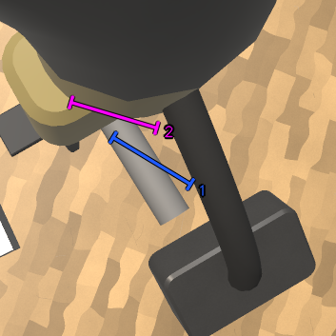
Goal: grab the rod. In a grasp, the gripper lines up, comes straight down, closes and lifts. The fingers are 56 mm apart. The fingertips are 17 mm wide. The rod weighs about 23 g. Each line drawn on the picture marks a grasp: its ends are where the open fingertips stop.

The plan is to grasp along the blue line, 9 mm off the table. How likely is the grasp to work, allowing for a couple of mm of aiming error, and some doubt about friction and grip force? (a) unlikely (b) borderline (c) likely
a
